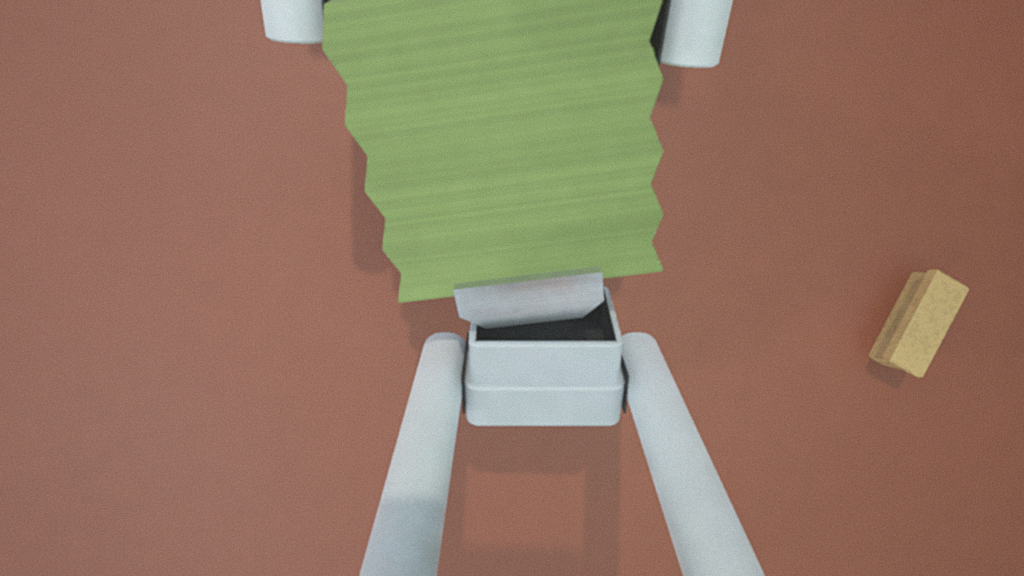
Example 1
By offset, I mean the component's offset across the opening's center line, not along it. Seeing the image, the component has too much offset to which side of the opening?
The left

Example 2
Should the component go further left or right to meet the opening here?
right

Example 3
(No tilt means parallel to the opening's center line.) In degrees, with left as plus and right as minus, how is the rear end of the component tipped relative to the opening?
+8°

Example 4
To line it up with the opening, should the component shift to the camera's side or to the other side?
the other side

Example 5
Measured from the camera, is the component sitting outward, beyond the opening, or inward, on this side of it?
Inward
